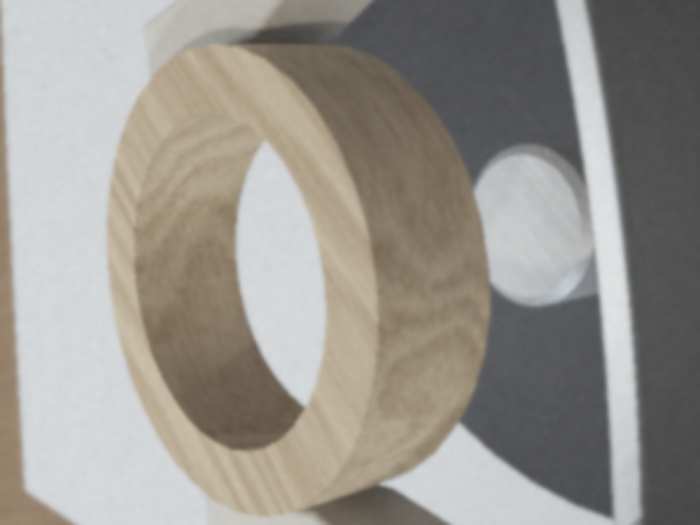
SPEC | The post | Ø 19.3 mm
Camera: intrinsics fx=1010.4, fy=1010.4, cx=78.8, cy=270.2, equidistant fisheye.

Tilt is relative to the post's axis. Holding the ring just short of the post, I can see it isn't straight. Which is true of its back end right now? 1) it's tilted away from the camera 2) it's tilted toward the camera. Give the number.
1
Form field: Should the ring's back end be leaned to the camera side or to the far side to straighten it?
The back end should be leaned 2° to the camera side.
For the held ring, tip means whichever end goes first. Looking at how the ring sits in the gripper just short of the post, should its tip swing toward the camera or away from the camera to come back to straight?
Its tip should swing 2° away from the camera.
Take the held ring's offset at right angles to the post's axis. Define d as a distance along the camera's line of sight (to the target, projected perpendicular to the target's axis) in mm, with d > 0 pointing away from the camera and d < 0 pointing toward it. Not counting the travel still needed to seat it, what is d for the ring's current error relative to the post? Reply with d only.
-2.0
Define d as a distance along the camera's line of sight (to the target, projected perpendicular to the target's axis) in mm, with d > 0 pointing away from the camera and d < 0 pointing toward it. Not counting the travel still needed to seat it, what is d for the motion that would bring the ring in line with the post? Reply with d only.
2.0
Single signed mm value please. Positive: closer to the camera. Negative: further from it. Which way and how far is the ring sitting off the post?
2.0
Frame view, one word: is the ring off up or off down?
down
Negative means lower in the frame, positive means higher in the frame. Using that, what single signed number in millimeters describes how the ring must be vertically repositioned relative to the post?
+1.7 mm
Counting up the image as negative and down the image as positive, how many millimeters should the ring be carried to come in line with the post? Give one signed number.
-1.7 mm
